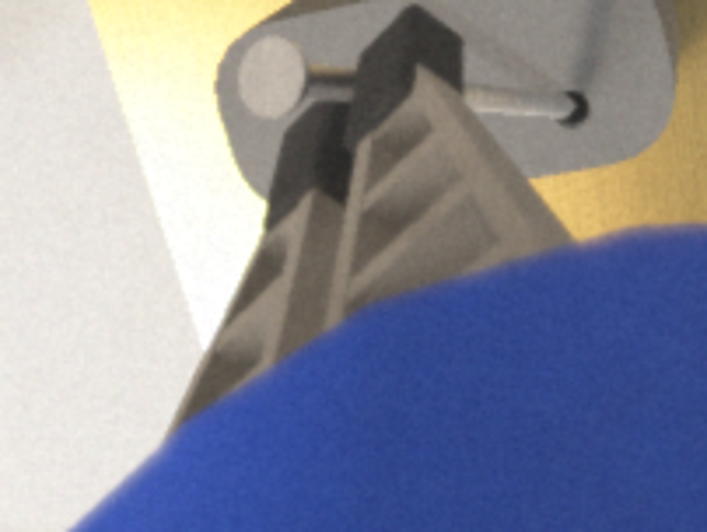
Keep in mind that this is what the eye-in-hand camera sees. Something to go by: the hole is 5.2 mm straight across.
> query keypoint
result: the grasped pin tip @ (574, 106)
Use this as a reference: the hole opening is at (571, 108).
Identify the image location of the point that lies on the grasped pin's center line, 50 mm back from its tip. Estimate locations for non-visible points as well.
(404, 90)
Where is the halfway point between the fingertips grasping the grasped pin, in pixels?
(372, 88)
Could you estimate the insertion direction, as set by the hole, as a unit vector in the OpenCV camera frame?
[0.19, -0.24, 0.95]
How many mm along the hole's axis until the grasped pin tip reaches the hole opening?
0.3 mm
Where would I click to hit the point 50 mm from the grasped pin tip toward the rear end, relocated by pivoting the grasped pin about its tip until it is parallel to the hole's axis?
(524, 253)
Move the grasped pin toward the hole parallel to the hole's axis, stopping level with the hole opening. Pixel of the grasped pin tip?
(575, 106)
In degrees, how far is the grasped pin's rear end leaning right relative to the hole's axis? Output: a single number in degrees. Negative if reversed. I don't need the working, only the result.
-22
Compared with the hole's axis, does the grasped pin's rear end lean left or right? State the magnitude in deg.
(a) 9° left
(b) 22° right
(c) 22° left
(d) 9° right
c
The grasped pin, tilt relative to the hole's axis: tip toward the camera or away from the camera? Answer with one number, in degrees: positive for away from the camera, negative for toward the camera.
14
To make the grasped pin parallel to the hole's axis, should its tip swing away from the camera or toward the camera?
Toward
